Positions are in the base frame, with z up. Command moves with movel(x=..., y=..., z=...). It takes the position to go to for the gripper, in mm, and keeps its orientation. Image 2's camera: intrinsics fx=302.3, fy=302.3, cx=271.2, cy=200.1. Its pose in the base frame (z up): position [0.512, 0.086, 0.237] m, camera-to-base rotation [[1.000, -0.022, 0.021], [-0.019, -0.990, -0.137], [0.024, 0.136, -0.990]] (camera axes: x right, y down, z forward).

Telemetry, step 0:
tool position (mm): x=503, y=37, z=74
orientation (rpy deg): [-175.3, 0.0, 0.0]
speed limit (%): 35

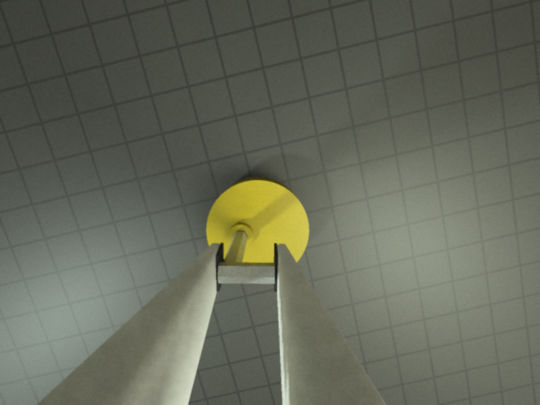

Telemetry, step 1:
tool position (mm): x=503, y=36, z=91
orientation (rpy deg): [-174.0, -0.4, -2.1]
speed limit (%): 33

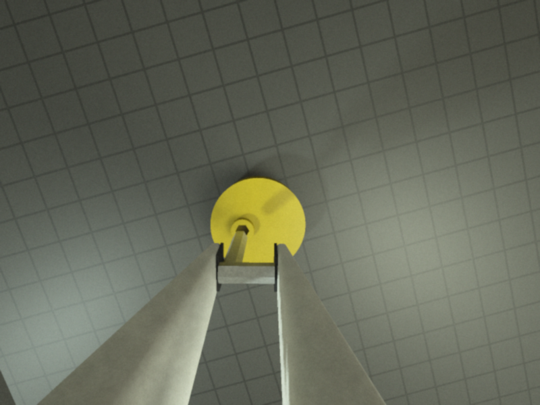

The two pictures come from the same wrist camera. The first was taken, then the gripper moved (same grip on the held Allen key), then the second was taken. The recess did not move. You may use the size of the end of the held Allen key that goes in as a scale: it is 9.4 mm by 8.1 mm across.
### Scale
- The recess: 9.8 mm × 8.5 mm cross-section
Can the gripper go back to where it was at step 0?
movel(x=503, y=37, z=74)
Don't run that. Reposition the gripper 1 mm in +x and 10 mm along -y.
movel(x=504, y=26, z=91)
